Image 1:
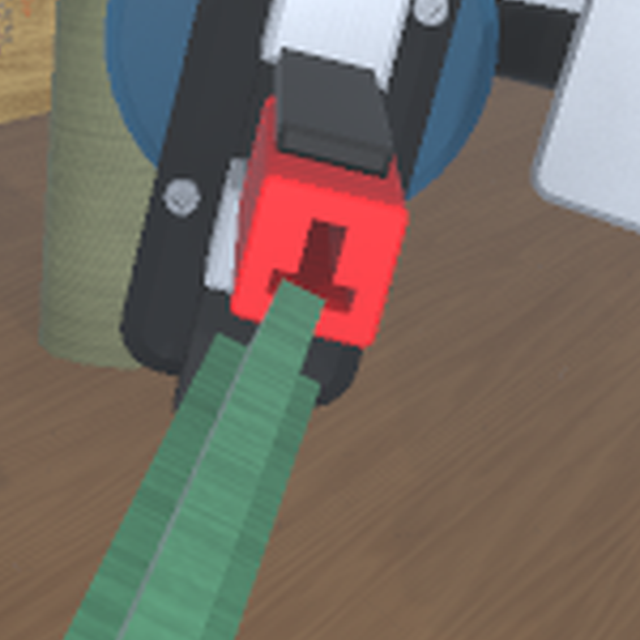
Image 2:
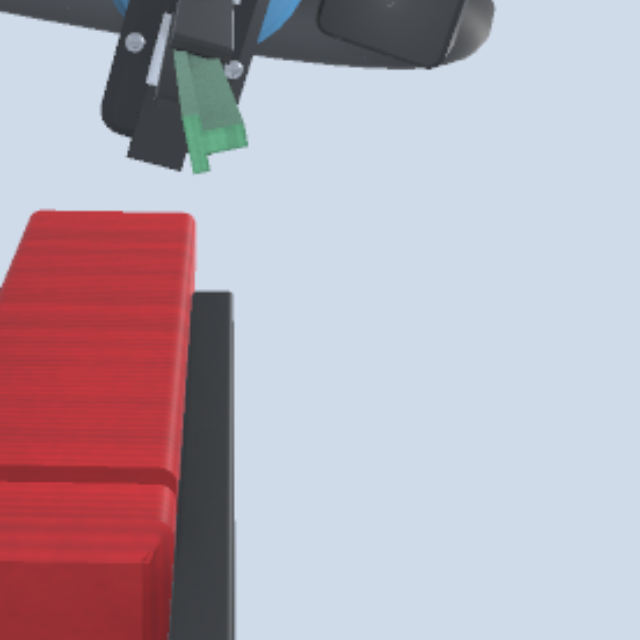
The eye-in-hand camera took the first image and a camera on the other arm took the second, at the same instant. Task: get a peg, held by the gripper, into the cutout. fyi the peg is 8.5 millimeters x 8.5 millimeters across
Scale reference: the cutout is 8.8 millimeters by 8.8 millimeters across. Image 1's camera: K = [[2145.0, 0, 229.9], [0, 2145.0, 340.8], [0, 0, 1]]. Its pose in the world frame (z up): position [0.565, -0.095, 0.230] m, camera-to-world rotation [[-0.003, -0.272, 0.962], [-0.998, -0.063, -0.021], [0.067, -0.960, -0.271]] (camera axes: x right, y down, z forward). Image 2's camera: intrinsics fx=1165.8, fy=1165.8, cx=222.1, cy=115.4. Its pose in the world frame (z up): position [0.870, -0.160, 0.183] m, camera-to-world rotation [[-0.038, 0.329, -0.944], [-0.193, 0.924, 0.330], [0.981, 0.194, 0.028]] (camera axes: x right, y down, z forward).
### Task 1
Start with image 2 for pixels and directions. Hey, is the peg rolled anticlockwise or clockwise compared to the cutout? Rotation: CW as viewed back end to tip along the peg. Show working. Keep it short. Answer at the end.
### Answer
Across its tip, its midline runs from (191, 146) to (243, 136)
Matched to the cutout, that would run from (190, 141) to (243, 141)
So it's rolled about 11° clockwise
Answer: clockwise

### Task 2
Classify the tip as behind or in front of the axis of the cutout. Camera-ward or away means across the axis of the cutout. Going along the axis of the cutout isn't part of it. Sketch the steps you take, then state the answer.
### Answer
Image 2: tip at (217, 141), cutout at (113, 285)
Image 1: tip at (280, 336), cutout at (318, 263)
Let g be the gap along the axis, d the offset away from image 2's camera, and s the offset to the right in image 2
s ≈ 9.6 mm
In image 2 it looks 22.6 mm out along the axis: 0.45 g - 0.89 d + 0.09 s = 22.6
In image 1 it looks -3.2 mm across the axis (right is positive): -0.98 d + 0.22 s = -3.2
Solving: g = 59.0 mm, d = 5.4 mm
Answer: behind

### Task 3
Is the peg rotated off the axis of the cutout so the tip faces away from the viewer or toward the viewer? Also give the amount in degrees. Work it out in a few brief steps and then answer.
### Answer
Tip at (217, 141)
50 mm back along its center line: (202, 82)
If it were straight, that would be at (220, 50)
The difference has a component of 33.6 px away from the viewer
At about 5.26 px/mm, that's 33.6 / 5.26 = 6.4 mm
Its back end leans asin(6.4 / 50) = 7° that way, so its tip points toward the viewer
Answer: toward, 7°

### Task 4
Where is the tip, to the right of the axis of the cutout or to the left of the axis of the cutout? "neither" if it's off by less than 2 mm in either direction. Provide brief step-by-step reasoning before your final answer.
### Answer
Tip at (217, 141), cutout at (113, 285)
Gap along the axis ≈ 58.4 mm
Pushed straight in, it lands at (210, 347)
Its miss has a component of 103.5 px to the right
Scale that way ≈ 10.73 px/mm
Offset = 103.5 / 10.73 = 9.6 mm
Answer: right
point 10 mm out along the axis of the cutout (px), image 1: (320, 291)
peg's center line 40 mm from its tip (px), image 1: (183, 568)
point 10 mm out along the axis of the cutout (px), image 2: (123, 240)
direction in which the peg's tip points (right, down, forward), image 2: [0.06, 0.19, -0.98]
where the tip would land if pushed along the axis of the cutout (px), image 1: (280, 163)
